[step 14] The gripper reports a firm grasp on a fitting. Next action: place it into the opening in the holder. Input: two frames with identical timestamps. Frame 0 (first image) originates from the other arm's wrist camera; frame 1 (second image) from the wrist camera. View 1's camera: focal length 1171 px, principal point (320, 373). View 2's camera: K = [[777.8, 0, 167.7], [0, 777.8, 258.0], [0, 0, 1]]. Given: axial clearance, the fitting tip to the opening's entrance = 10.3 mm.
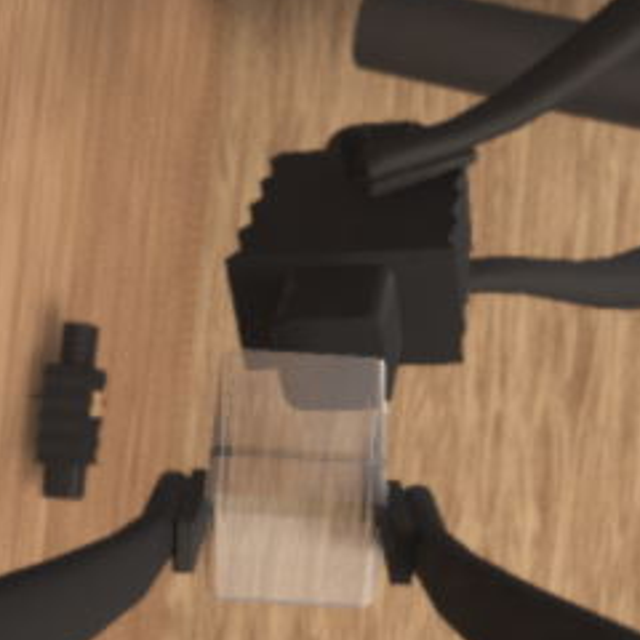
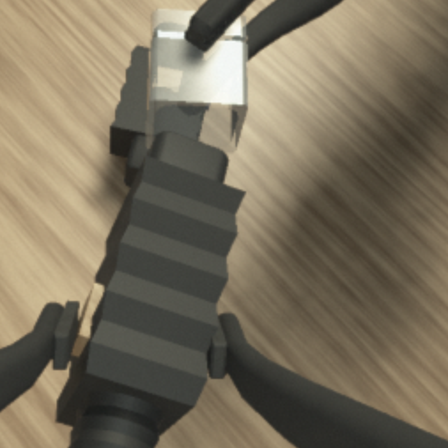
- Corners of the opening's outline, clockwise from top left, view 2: (156, 103), (240, 108), (229, 150), (152, 146)
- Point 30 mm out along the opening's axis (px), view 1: (307, 257)
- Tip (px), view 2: (185, 160)
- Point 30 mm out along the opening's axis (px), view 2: (193, 256)
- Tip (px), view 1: (331, 366)
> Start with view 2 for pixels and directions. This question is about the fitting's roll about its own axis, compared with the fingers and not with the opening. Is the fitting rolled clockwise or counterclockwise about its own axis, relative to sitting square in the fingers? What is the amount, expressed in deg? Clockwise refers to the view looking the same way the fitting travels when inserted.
Clockwise, 13°
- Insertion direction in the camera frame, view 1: [-0.03, 0.72, -0.69]
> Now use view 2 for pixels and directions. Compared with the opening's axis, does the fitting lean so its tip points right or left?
Right
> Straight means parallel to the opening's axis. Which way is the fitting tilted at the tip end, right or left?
Right
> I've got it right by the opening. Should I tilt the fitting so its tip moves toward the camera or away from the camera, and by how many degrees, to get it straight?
Tip toward the camera, 9°
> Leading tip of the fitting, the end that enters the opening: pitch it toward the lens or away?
Toward the lens
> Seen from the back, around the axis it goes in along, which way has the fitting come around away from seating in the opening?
Clockwise
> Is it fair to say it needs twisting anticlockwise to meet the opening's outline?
Yes
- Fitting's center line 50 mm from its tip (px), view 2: (126, 384)
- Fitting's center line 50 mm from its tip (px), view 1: (371, 207)
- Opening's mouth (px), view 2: (194, 128)
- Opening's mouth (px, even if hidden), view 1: (299, 408)
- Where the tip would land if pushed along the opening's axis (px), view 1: (330, 422)
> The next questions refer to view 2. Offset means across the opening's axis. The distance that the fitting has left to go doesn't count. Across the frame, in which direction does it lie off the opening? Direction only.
left
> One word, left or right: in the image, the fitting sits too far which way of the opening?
left
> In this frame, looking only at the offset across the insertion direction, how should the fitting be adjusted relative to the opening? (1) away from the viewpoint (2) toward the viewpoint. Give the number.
1
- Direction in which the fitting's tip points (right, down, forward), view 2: [0.22, -0.85, 0.49]
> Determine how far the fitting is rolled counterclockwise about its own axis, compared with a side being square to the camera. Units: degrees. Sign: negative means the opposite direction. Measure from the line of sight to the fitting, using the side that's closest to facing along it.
-9
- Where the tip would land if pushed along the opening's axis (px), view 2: (185, 117)
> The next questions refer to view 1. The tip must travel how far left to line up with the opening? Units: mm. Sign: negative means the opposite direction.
4.1
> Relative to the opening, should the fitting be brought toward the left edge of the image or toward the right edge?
It should be brought toward the left edge.
